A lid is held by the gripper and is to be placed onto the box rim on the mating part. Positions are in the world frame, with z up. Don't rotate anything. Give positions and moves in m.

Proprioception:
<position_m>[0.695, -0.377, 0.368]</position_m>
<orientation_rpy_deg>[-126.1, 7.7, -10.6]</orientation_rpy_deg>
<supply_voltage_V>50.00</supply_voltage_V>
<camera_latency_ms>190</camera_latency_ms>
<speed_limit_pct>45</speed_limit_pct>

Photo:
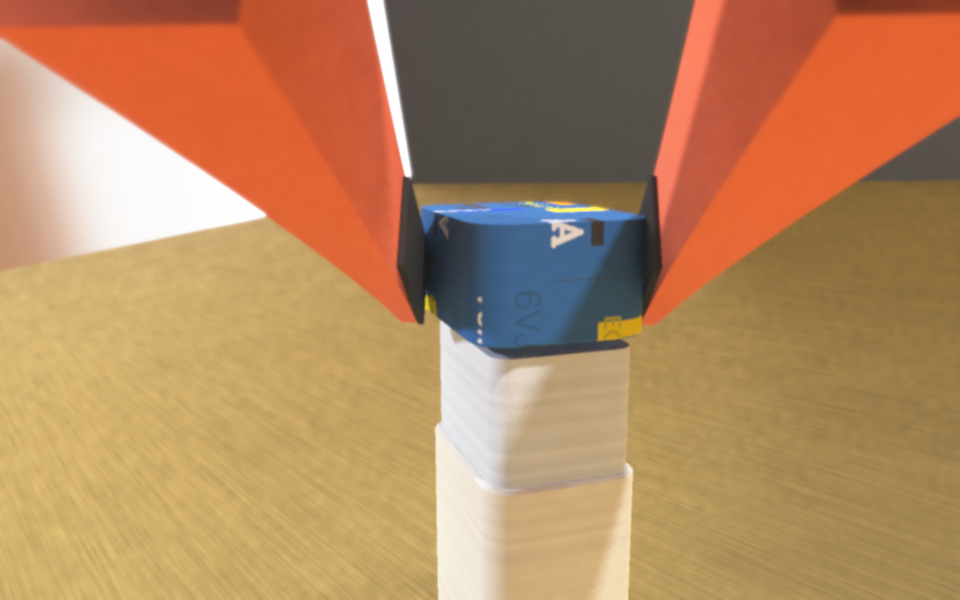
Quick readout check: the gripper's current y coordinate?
-0.377 m

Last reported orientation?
[-126.1, 7.7, -10.6]

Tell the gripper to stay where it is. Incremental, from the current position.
[0.000, 0.000, 0.000]
